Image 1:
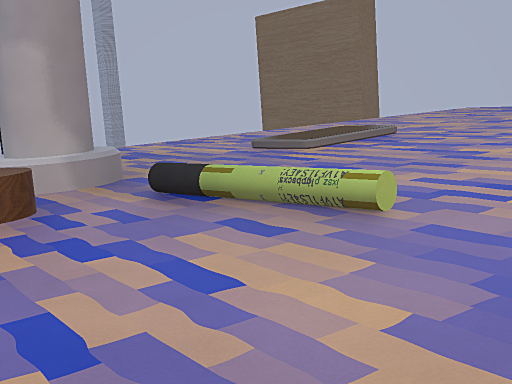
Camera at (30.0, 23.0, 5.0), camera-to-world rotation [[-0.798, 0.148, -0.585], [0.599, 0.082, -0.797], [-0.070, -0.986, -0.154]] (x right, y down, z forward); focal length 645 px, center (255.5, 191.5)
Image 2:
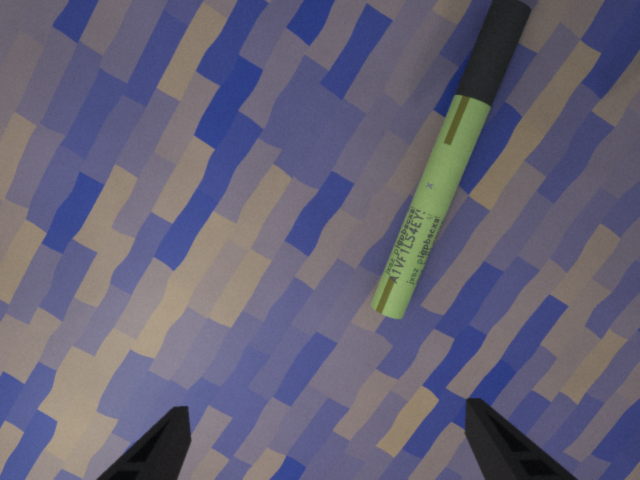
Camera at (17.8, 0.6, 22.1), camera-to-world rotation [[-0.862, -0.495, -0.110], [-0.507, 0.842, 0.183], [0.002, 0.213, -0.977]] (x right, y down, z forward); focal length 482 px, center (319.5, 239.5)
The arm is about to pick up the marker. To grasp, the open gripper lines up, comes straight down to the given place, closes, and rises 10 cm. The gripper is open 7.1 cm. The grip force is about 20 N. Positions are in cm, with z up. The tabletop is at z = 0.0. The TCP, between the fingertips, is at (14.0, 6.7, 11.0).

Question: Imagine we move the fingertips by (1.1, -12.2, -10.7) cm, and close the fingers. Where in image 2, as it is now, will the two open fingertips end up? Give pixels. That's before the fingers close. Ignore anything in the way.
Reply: (363, 43) and (530, 38)

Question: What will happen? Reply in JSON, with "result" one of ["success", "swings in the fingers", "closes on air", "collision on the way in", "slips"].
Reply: {"result": "success"}

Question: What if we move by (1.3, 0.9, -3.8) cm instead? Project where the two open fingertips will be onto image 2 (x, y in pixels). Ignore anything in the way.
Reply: (172, 360) and (384, 354)

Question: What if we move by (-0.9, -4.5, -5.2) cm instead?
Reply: (312, 248) and (516, 242)

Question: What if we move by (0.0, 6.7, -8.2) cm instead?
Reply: (169, 431) and (327, 427)

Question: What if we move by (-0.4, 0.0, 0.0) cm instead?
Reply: (203, 430) and (478, 423)

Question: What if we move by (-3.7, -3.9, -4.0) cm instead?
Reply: (374, 313) and (588, 307)

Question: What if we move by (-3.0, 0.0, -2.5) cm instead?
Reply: (294, 420) and (520, 414)

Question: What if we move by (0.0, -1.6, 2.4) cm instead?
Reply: (195, 430) and (545, 420)
